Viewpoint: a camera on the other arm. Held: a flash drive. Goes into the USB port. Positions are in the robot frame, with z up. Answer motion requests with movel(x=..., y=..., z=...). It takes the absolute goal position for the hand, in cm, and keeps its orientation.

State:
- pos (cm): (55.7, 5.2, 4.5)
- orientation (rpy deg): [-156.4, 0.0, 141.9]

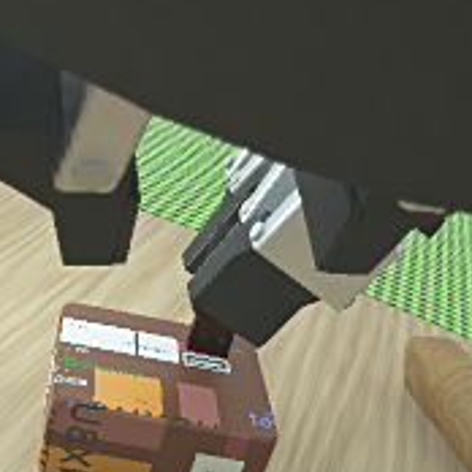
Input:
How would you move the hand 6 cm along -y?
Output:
movel(x=55.7, y=-0.8, z=4.5)
